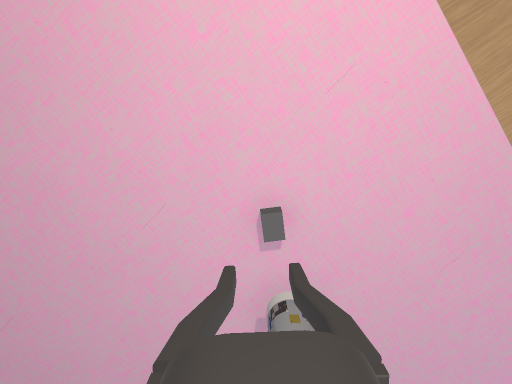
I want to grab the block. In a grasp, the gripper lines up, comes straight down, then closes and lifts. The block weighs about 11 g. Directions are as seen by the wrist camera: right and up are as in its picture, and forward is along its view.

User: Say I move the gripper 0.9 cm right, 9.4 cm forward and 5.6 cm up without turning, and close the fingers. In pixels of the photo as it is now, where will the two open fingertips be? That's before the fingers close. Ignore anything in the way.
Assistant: (251, 192) and (286, 190)

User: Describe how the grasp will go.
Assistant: The fingers miss it, and close on air.

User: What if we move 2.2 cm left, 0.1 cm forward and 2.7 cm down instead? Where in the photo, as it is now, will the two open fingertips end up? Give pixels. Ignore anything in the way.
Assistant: (204, 313) and (256, 311)

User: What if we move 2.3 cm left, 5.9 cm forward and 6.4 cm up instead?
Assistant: (215, 183) and (255, 182)
